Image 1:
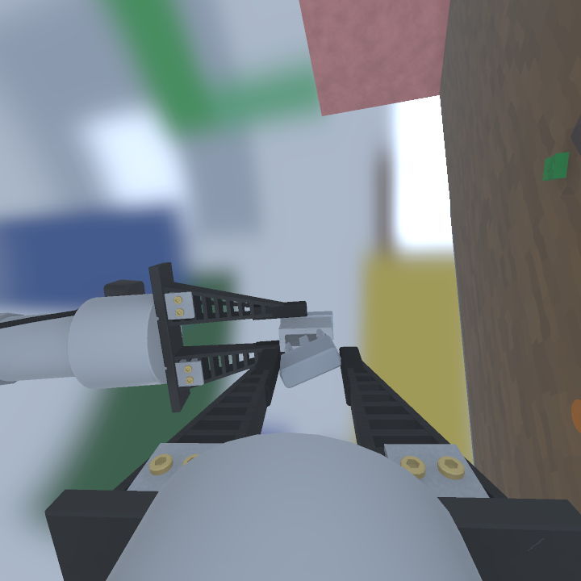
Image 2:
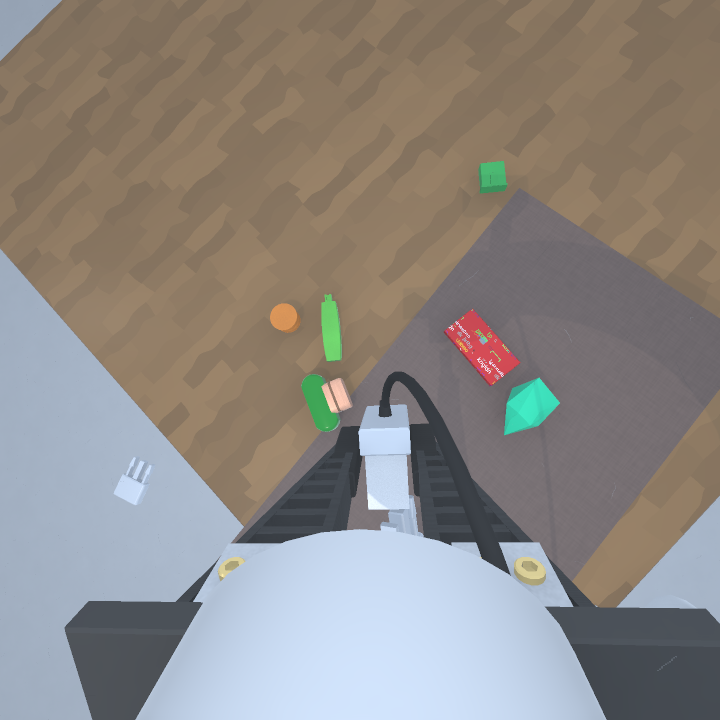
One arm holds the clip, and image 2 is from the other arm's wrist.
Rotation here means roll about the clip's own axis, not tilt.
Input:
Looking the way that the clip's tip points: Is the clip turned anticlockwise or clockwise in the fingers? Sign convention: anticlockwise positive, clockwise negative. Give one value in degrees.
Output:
21.1
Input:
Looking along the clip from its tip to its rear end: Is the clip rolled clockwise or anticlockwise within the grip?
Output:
clockwise
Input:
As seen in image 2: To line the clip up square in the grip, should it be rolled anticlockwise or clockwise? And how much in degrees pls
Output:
anticlockwise, 21.1°
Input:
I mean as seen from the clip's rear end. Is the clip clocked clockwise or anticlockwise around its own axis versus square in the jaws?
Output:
anticlockwise
